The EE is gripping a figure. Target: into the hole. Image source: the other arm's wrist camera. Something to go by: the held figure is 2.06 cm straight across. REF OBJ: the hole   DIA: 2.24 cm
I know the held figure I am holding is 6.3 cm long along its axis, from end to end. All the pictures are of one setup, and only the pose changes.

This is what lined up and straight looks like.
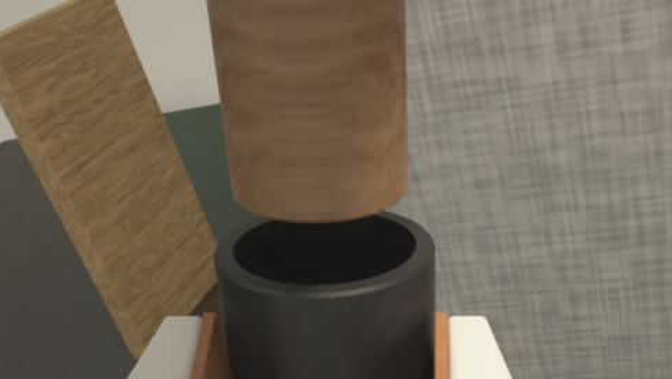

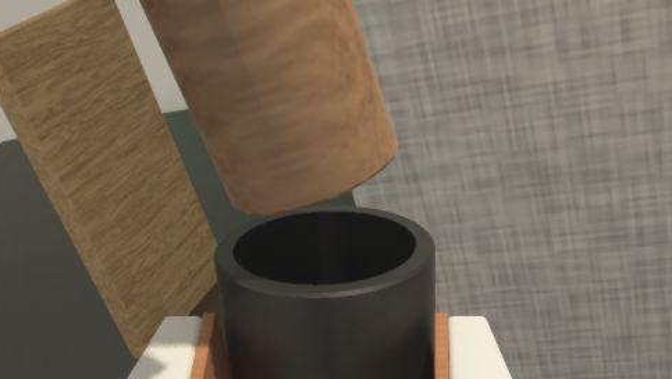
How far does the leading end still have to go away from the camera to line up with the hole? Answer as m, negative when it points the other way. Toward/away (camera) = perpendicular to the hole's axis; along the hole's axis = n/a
0.000
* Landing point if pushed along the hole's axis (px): (321, 243)
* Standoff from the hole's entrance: 0.009 m

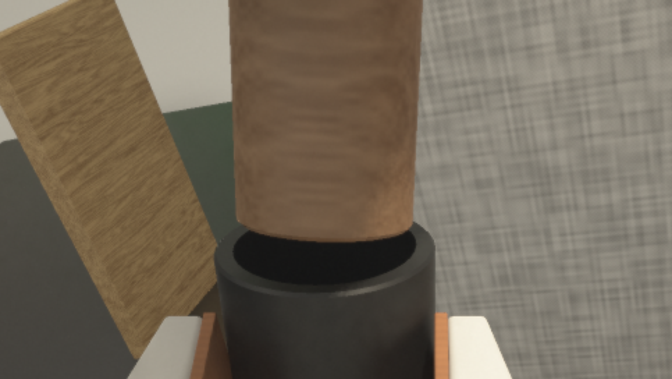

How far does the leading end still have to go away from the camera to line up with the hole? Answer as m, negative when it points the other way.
0.002
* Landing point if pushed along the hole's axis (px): (327, 252)
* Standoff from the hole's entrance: 0.004 m

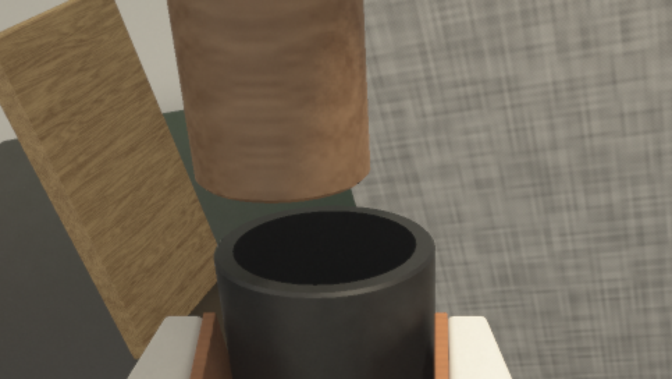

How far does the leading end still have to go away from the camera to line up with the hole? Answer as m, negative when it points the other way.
-0.002
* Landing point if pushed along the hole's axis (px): (290, 239)
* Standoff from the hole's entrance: 0.008 m

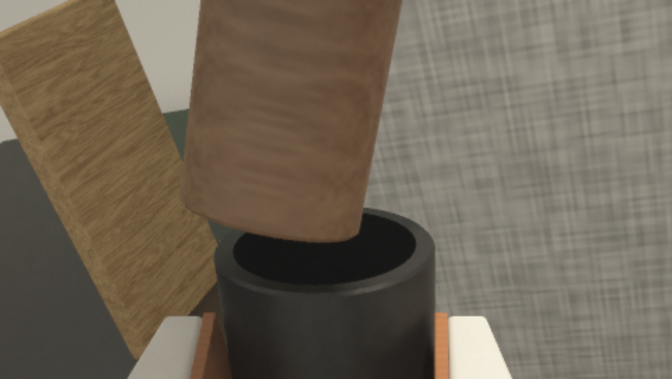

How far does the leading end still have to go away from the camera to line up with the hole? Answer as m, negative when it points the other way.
0.002
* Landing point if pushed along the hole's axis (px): (275, 256)
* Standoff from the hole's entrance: 0.005 m

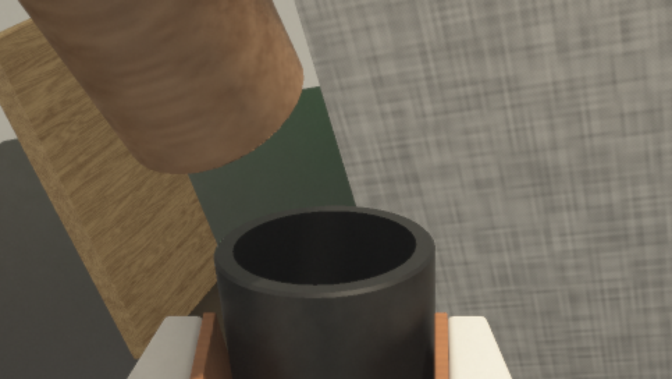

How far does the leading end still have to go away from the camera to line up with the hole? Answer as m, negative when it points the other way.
0.002
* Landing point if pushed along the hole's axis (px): (237, 257)
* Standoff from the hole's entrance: 0.017 m

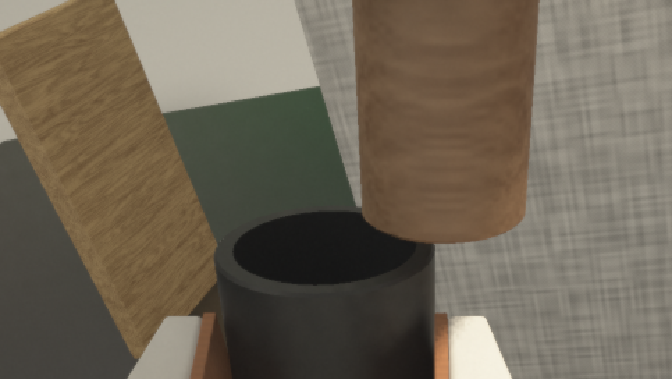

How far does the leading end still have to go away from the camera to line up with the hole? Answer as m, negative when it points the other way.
-0.004
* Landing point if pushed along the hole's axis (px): (443, 229)
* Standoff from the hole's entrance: 0.002 m

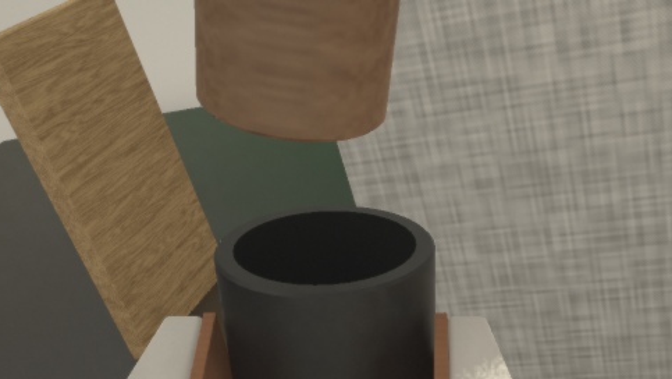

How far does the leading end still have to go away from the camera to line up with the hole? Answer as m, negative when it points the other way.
0.001
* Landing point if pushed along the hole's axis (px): (305, 249)
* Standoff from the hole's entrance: 0.017 m
